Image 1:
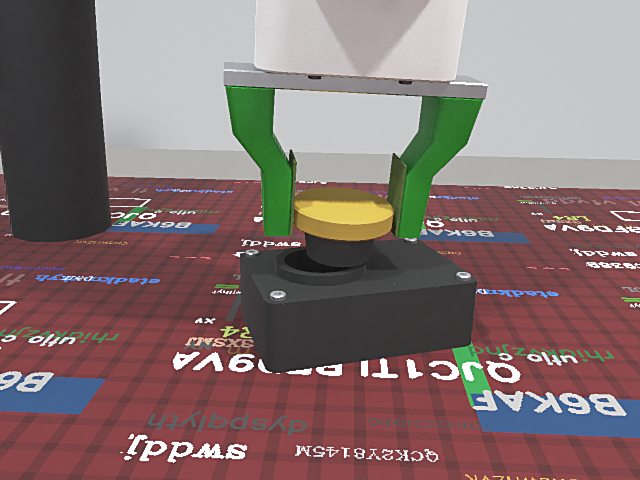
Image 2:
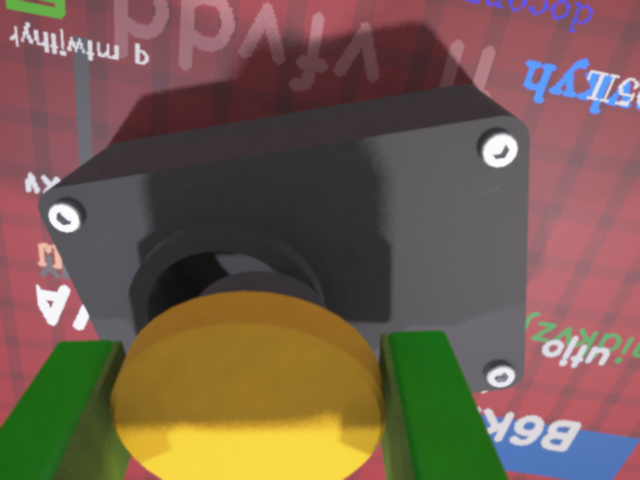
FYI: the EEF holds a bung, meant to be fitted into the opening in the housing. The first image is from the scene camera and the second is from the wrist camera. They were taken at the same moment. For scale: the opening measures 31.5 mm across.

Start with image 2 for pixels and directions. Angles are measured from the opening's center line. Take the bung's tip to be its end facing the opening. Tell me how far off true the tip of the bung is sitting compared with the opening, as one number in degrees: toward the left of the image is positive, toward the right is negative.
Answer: 4°

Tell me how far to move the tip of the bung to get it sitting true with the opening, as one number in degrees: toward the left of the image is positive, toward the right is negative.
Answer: -4°

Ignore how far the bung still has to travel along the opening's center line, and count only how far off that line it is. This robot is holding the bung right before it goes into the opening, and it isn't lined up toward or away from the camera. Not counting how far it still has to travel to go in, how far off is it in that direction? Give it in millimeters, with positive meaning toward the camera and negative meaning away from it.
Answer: +2.5 mm

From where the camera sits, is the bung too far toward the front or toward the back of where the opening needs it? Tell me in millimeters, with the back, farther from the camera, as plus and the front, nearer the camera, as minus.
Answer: -2.5 mm

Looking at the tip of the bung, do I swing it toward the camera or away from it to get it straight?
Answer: Away

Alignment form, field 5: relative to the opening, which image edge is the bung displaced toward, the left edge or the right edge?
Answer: Right edge

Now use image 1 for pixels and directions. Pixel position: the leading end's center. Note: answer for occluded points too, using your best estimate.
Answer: (337, 253)

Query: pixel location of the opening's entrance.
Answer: (320, 259)

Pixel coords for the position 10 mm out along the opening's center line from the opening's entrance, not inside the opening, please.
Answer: (321, 237)

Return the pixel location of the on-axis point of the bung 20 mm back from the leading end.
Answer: (341, 210)

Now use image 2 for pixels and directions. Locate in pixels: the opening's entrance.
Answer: (226, 319)

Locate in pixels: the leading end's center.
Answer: (261, 326)

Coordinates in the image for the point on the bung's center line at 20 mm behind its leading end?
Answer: (251, 412)

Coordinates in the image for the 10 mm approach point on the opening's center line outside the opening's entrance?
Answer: (215, 353)

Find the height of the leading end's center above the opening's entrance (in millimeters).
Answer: 2.5 mm

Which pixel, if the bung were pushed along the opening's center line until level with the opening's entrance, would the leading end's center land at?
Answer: (263, 318)

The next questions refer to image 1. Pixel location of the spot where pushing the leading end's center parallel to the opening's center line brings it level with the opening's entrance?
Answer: (337, 258)

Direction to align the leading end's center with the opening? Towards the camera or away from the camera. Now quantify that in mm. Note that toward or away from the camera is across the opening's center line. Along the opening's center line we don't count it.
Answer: Towards, 1.5 mm
